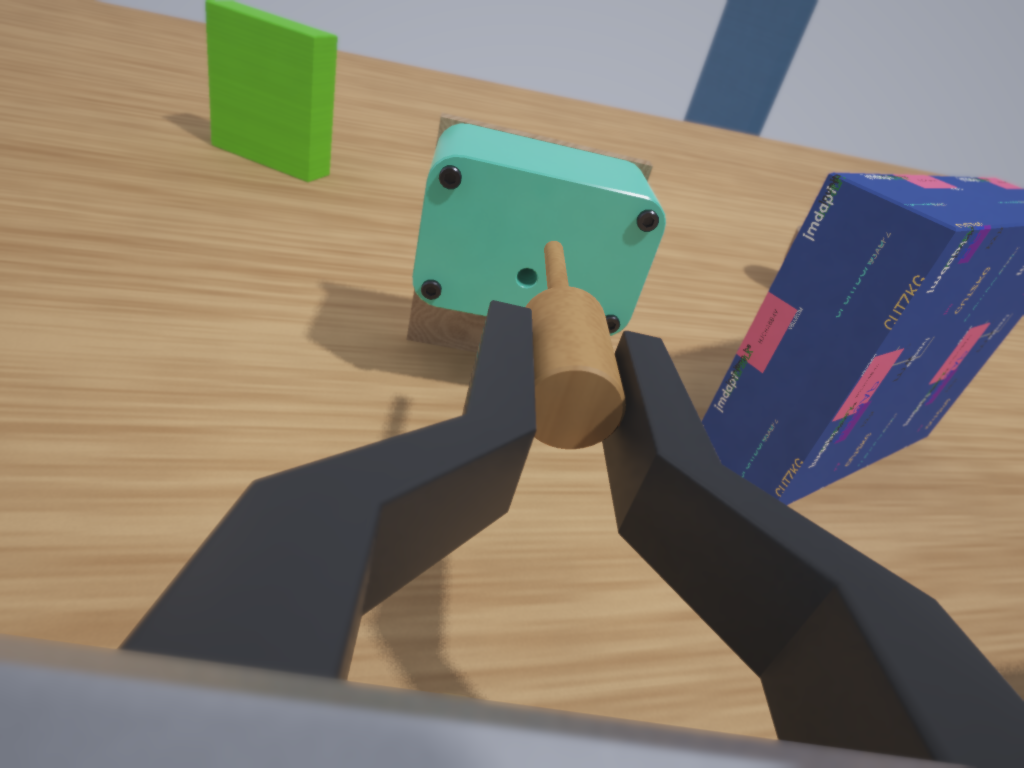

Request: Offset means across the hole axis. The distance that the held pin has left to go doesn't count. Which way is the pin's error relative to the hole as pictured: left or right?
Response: Right
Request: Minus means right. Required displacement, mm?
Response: 7 mm
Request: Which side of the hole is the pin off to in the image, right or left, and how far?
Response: Right, 7 mm
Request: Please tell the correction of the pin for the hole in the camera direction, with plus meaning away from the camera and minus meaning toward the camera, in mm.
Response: +16 mm
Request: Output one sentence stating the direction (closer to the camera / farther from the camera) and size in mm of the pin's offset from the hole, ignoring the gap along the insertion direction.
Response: The pin is 16 mm closer to the camera.
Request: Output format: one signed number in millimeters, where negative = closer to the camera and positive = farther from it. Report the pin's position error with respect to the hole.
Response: -16
